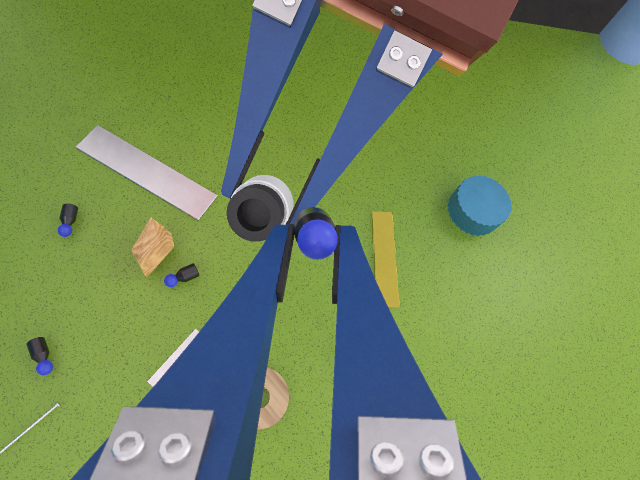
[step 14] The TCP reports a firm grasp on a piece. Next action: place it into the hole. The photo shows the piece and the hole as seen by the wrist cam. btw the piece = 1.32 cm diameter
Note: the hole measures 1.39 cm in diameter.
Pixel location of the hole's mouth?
(253, 215)
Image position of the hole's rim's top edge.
(252, 198)
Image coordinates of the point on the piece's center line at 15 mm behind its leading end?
(315, 234)
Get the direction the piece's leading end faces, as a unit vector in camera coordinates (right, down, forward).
[-0.07, -0.20, 0.98]
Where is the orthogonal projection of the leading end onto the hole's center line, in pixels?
(236, 233)
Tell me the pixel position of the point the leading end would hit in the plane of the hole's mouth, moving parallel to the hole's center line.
(320, 208)
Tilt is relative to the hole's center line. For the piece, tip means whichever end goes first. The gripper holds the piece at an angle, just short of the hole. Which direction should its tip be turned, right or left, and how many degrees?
Right, 9 degrees
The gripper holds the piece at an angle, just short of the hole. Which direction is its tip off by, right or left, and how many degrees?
Left, 9 degrees
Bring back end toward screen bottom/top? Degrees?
Toward screen bottom, 5°
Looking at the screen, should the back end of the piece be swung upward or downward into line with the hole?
downward
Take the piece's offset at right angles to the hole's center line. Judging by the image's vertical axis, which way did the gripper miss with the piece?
Up
